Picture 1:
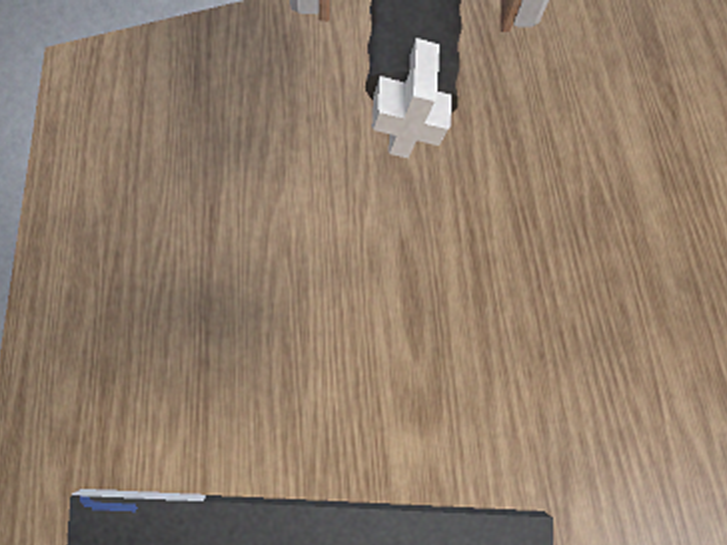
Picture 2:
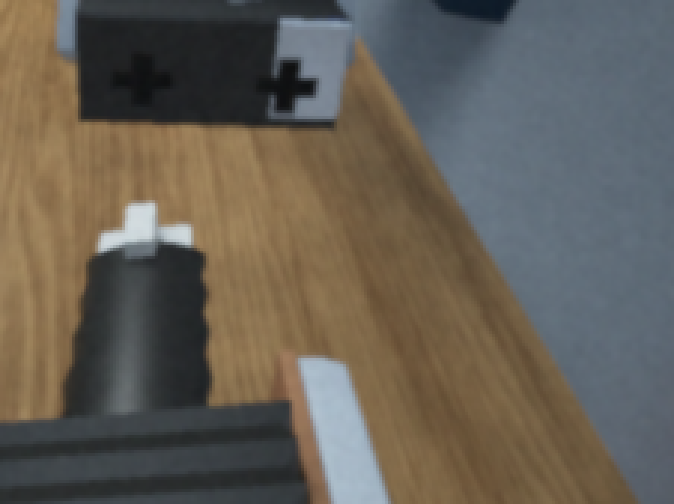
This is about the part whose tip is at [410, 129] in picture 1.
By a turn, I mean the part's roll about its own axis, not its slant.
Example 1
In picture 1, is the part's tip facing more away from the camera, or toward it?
toward

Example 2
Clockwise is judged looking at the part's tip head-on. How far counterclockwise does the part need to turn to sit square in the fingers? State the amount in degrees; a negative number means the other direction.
11

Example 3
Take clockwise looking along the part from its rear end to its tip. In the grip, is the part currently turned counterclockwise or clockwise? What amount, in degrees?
counterclockwise, 11°
